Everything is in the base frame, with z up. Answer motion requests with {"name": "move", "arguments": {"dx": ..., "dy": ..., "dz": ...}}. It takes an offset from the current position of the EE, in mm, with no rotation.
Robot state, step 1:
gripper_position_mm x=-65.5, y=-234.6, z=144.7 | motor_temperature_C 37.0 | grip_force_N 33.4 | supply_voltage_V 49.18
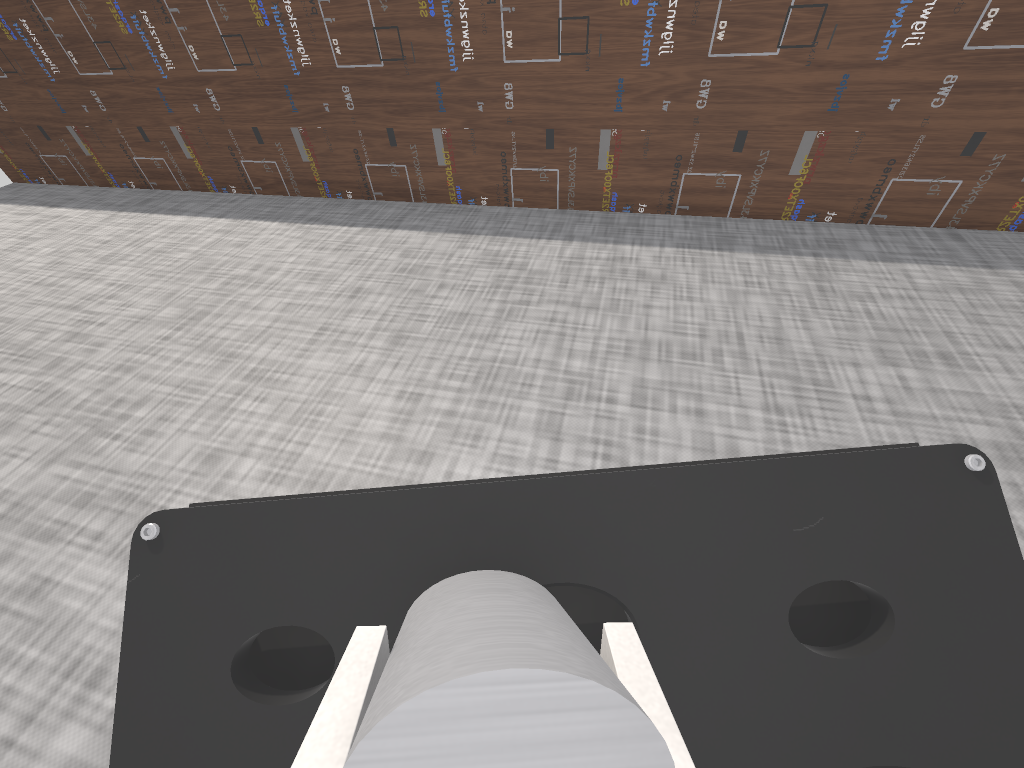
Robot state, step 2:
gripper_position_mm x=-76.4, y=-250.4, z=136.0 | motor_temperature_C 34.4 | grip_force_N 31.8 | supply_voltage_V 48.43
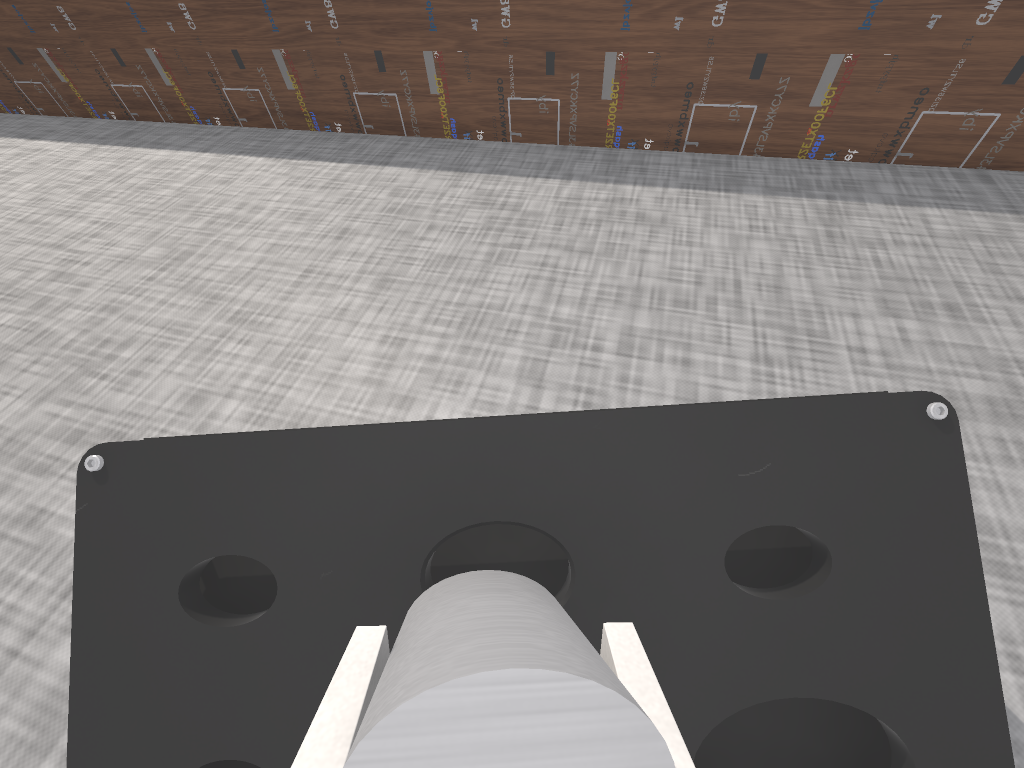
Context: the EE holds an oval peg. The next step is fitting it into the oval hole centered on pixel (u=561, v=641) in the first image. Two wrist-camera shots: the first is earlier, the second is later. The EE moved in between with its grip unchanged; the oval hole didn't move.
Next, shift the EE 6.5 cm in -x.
{"name": "move", "arguments": {"dx": -65.0, "dy": 0.0, "dz": 0.0}}

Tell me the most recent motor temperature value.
34.4 C

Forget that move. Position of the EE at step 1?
x=-65.5, y=-234.6, z=144.7
